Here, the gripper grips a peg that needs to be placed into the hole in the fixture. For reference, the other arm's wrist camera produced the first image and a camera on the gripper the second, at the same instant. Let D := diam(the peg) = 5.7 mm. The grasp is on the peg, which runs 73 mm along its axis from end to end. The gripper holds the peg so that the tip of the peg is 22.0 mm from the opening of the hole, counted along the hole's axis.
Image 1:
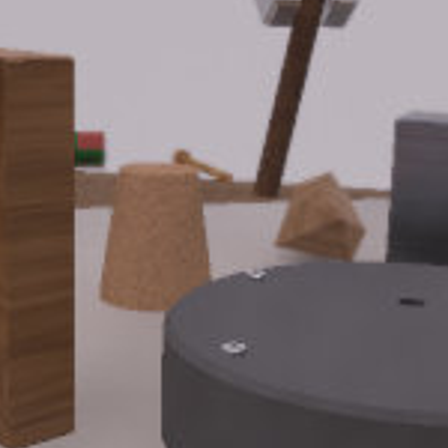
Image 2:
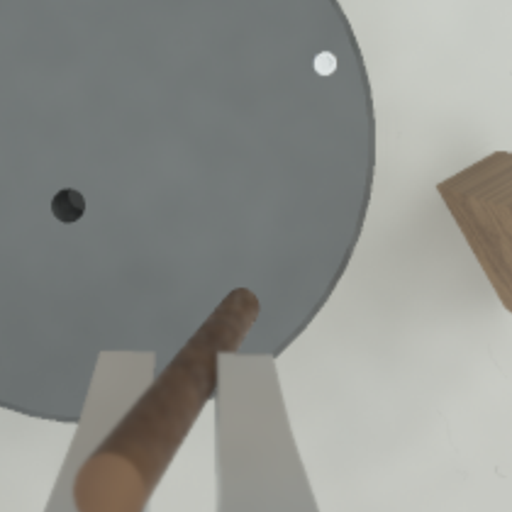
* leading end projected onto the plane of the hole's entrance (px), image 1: (260, 291)
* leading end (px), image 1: (264, 195)
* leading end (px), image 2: (241, 306)
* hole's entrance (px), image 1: (411, 302)

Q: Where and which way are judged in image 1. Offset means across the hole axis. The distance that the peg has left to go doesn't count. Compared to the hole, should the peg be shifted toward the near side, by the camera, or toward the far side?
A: Toward the near side, 1 mm.

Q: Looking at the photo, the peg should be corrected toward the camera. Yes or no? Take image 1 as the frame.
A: Yes
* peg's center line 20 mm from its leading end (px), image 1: (286, 106)

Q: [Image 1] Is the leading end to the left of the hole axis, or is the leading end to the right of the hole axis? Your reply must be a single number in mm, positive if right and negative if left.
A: -33

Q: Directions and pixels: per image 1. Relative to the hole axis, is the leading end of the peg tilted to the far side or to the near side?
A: near side
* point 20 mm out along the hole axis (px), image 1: (418, 213)
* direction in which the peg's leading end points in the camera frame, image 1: [-0.22, 0.96, 0.19]
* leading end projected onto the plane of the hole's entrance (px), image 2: (234, 280)
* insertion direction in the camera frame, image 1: [-0.03, 0.97, 0.23]
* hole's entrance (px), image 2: (68, 205)
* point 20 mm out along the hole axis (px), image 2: (50, 218)

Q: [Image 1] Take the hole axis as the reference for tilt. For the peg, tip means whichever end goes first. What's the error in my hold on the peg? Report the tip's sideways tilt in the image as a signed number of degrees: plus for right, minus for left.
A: -11°

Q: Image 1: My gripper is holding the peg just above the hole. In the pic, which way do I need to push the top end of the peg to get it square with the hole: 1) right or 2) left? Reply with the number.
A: 2
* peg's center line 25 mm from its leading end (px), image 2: (214, 344)
